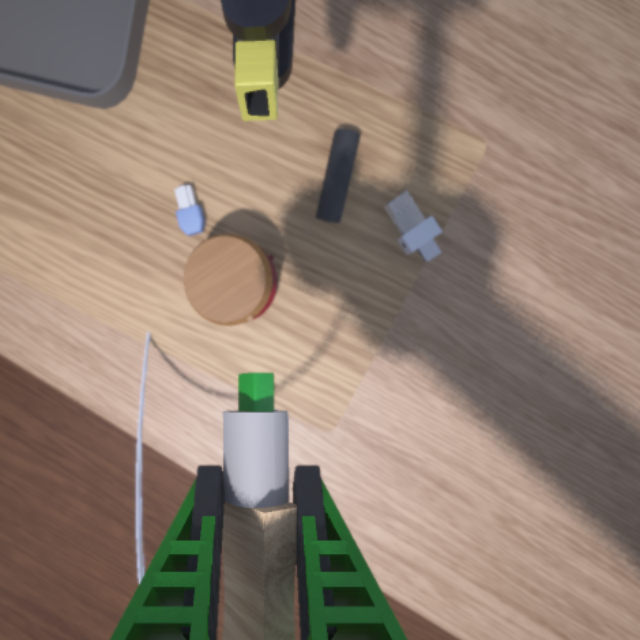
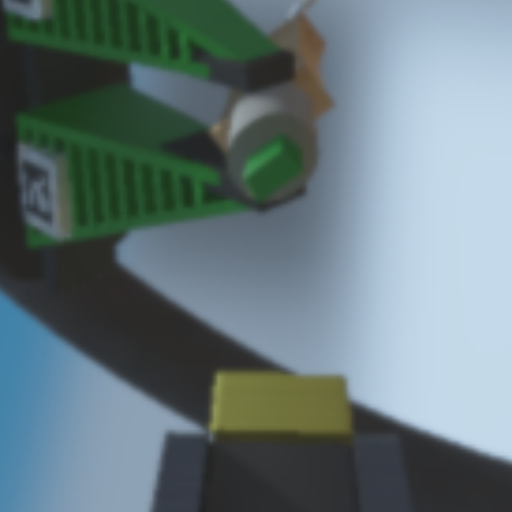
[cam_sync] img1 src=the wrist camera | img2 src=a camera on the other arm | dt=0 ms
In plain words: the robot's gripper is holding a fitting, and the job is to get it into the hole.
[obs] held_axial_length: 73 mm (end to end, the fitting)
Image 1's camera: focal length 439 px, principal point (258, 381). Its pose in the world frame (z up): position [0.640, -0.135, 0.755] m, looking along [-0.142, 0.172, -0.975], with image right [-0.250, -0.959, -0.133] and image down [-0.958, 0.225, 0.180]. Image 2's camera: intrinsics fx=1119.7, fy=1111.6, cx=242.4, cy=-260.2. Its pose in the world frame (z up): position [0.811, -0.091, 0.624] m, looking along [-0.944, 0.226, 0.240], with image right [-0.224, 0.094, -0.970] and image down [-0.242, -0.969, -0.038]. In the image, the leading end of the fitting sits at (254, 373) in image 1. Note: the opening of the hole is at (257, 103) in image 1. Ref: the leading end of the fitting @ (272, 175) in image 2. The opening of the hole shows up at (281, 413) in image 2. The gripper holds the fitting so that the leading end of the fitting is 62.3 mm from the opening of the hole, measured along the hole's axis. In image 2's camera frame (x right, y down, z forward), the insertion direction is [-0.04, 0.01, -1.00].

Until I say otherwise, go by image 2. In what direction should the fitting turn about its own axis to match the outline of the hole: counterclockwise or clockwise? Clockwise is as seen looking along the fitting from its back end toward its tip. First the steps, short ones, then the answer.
Across its tip, its midline runs from (250, 192) to (294, 159)
Matched to the hole, that would run from (244, 175) to (300, 176)
So it's rolled about 37° clockwise
So: Counterclockwise

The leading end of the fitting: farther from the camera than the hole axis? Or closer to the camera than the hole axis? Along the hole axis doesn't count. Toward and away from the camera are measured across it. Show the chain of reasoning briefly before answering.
Image 2: tip at (272, 175), hole at (281, 413)
Image 1: tip at (254, 373), hole at (257, 103)
Let g be the gap along the axis, d the offset away from image 2's camera, and s the offset to the right in image 2
s ≈ -1.6 mm
In image 2 it looks 32.1 mm out along the axis: 0.53 g - 0.85 d - 0.01 s = 32.1
In image 1 it looks 50.9 mm out along the axis: 0.83 g - 0.07 d + 0.55 s = 50.9
Solving: g = 62.5 mm, d = 1.2 mm
So: Farther

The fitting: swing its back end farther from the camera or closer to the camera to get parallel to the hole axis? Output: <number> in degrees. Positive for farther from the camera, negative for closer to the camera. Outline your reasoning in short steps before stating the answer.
Tip at (272, 175)
30 mm back along its center line: (273, 115)
If it were straight, that would be at (273, 110)
The difference has a component of 5.9 px farther from the camera
At about 5.39 px/mm, that's 5.9 / 5.39 = 1.1 mm
Its back end leans asin(1.1 / 30) = 2° that way, so its tip points closer to the camera
So: -2

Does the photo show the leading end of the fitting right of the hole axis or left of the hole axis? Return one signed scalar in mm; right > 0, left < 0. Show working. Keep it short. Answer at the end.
Tip at (272, 175), hole at (281, 413)
Gap along the axis ≈ 62.3 mm
Pushed straight in, it lands at (266, 424)
Its miss has a component of 15.6 px left
Scale that way ≈ 9.91 px/mm
Offset = 15.6 / 9.91 = 1.6 mm
So: -1.6

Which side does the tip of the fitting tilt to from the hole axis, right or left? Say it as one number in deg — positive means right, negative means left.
0
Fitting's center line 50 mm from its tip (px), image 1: (257, 599)
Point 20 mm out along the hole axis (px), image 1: (255, 189)
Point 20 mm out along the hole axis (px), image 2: (282, 310)
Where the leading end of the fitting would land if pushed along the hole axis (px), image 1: (261, 99)
